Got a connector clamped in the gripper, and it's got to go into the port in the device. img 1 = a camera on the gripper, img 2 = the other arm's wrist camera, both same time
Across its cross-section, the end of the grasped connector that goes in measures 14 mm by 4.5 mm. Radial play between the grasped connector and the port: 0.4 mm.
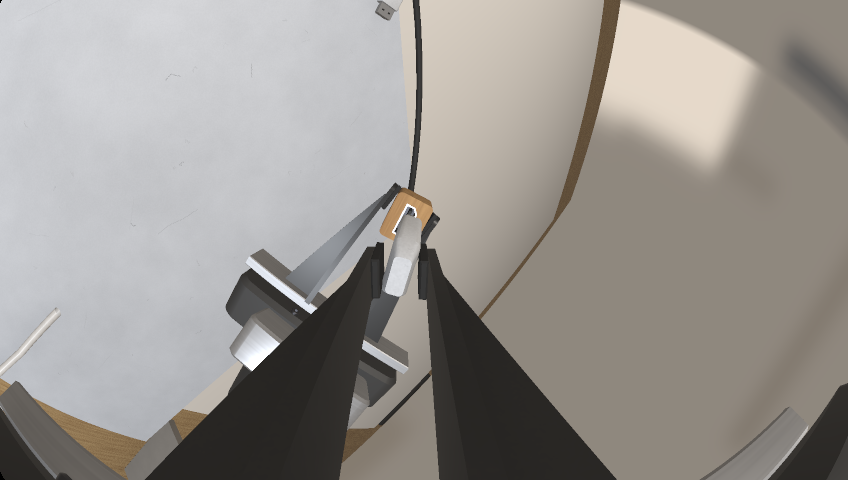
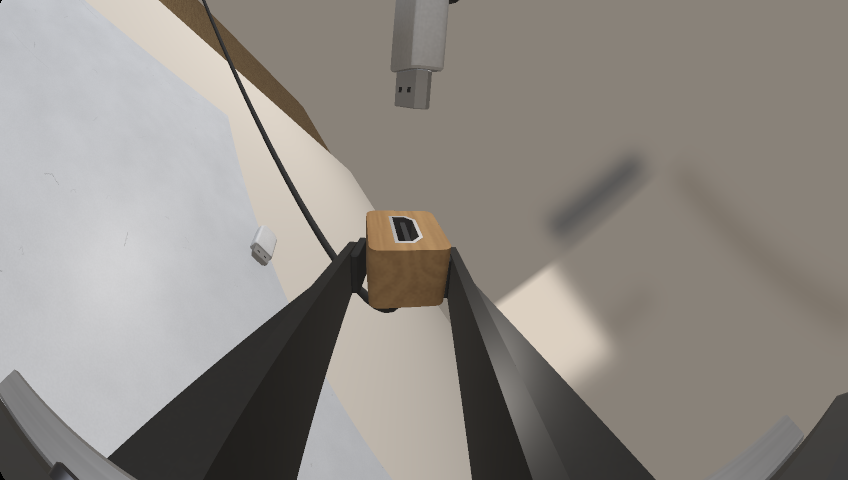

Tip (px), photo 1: (407, 231)
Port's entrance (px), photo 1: (405, 221)
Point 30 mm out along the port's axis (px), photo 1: (402, 240)
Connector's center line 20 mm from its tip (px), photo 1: (403, 249)
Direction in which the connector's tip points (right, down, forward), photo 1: [0.00, -0.31, 0.95]
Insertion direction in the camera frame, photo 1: [-0.02, -0.31, 0.95]
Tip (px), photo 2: (412, 107)
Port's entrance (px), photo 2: (405, 228)
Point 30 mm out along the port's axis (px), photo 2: (414, 106)
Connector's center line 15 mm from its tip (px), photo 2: (416, 47)
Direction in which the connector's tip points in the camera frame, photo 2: [-0.07, 0.89, 0.44]
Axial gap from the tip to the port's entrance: 29.7 mm
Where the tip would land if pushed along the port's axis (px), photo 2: (403, 221)
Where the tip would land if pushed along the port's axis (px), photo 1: (409, 214)
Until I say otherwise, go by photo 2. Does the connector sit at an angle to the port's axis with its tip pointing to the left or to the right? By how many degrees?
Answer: 1° right
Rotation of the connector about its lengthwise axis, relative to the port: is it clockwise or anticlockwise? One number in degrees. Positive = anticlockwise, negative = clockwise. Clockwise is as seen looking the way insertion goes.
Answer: 11
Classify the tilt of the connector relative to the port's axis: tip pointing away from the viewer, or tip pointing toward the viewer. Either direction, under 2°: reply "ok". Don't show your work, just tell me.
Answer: ok
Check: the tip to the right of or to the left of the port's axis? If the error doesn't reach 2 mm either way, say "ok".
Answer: ok
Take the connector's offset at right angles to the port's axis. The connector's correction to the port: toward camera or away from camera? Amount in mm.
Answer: Toward camera, 4.2 mm.
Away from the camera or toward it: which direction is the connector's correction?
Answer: Toward the camera.
